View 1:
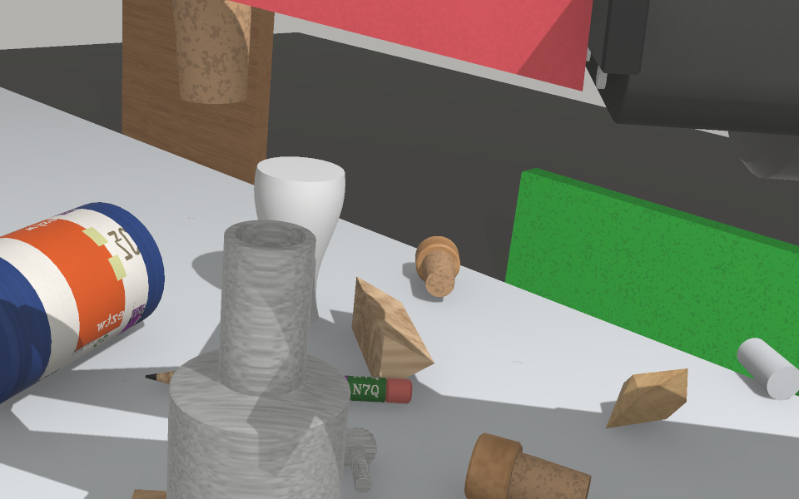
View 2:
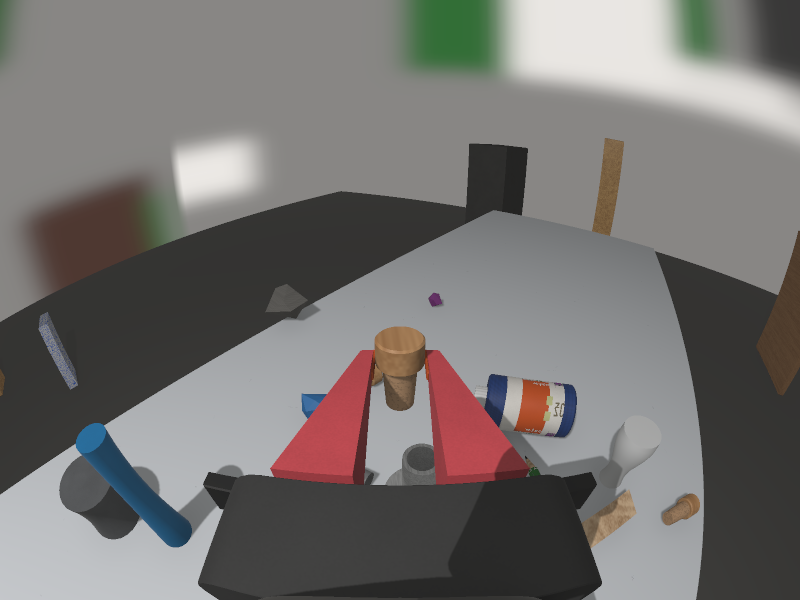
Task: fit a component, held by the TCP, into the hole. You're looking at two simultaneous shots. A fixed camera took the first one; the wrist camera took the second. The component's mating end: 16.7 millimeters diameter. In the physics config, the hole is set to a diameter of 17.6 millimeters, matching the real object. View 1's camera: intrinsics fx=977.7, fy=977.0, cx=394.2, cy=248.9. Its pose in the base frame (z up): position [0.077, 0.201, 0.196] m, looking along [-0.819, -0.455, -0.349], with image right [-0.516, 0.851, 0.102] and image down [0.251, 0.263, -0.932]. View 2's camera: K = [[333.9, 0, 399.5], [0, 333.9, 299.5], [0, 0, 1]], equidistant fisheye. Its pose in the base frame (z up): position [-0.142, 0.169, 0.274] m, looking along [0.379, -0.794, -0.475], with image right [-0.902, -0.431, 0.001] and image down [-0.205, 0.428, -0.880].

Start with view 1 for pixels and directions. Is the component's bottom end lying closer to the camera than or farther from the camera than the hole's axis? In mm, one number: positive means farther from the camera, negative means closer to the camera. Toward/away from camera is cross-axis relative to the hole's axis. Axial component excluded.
-9.5

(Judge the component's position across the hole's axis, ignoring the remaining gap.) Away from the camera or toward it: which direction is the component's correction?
Away from the camera.

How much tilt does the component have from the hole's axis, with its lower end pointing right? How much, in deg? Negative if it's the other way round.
+3

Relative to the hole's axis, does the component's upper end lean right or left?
left

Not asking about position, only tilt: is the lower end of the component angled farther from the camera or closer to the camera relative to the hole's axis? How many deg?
closer, 1°
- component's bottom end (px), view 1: (213, 97)
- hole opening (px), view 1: (270, 234)
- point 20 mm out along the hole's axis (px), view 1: (275, 156)
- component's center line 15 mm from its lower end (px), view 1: (212, 28)
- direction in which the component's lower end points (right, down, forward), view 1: [-0.05, 0.94, 0.35]
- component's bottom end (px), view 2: (399, 401)
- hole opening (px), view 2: (422, 458)
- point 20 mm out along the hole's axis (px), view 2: (424, 437)
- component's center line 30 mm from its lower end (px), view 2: (399, 354)
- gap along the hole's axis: 35.5 mm
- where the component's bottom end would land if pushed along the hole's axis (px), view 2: (399, 442)
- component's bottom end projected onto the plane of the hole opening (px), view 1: (208, 245)
